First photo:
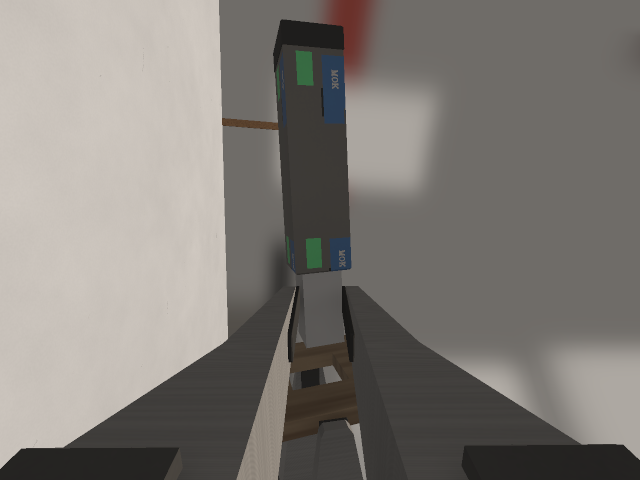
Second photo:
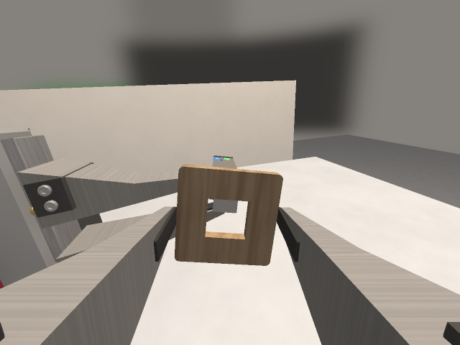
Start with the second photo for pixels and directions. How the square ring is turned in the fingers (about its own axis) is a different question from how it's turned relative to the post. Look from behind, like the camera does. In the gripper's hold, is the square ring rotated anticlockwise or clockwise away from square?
It's rotated clockwise by 5 degrees.
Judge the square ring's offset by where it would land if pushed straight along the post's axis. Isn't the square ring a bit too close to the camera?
No
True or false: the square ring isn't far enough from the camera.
False
